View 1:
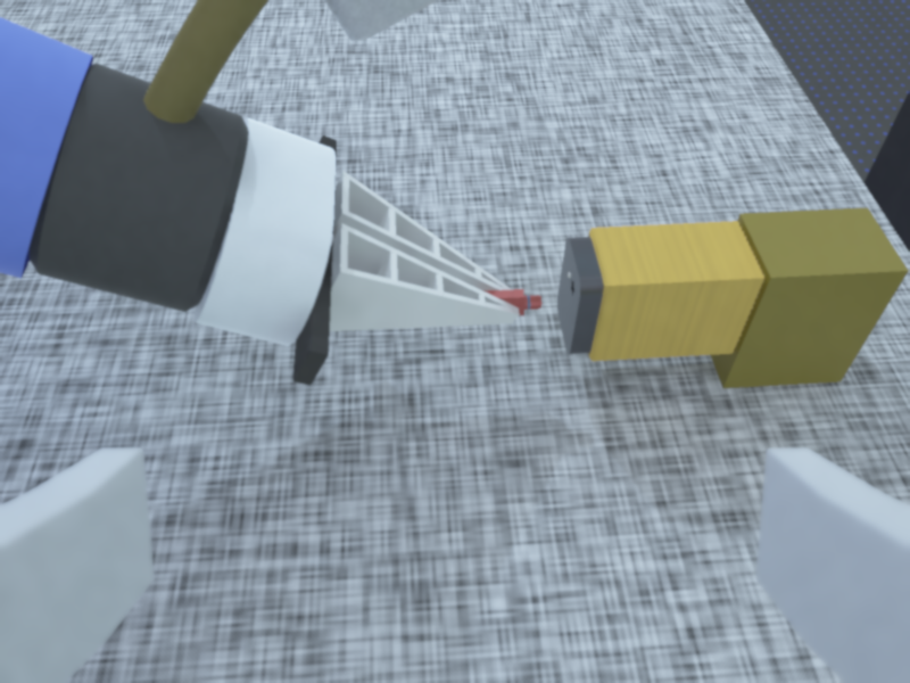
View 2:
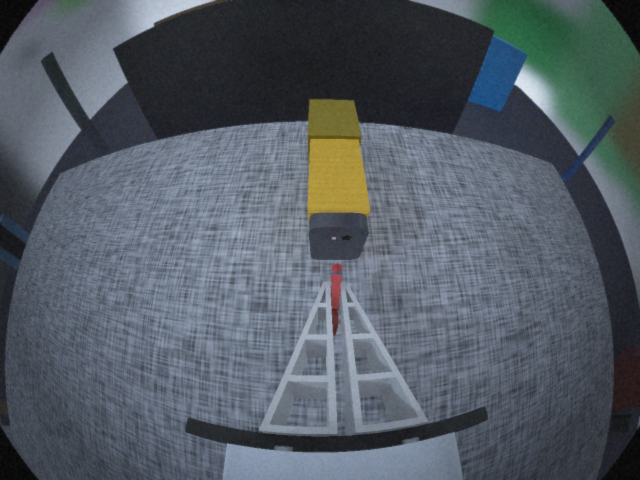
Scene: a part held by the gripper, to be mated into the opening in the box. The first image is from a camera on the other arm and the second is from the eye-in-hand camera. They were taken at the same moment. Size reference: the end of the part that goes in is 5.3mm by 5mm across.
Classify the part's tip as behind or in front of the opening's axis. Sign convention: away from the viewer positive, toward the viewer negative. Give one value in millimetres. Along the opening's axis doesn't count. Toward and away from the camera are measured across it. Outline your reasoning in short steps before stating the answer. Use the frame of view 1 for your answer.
View 1: tip at [541, 301], opening at [572, 287]
View 2: tip at [337, 264], opening at [346, 237]
Let g be the gap along the axis, d the offset away from view 1's camera, and s the offset downward in view 1
s ≈ 4.6 mm
In view 1 it looks 11.6 mm out along the axis: 0.98 g + 0.2 d = 11.6
In view 2 it looks -5.6 mm across the axis (right is positive): -0.78 d + 0.63 s = -5.6
Solving: g = 9.6 mm, d = 10.9 mm
=> 10.9
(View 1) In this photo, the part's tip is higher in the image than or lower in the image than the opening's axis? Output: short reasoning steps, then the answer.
Tip at [541, 301], opening at [572, 287]
Gap along the axis ≈ 9.5 mm
Pushed straight in, it lands at [567, 300]
Its miss has a component of 12.9 px toward the bottom of the picture
Scale that way ≈ 2.77 px/mm
Offset = 12.9 / 2.77 = 4.7 mm
=> Lower
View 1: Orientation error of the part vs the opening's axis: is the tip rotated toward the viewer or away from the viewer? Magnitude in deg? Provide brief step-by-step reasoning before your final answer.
If it were straight, the part would be seen about 80° from end-on
It's seen about 87° from end-on
Its back end leans 87 - 80 = 7° away from the viewer, so its tip points toward the viewer
=> 7 degrees toward
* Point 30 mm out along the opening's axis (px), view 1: [488, 291]
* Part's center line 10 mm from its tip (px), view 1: [514, 302]
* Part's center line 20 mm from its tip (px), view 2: [334, 303]
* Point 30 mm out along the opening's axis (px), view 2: [349, 298]
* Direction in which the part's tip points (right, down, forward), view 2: [0.08, -0.92, 0.39]
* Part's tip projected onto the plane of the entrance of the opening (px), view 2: [336, 247]
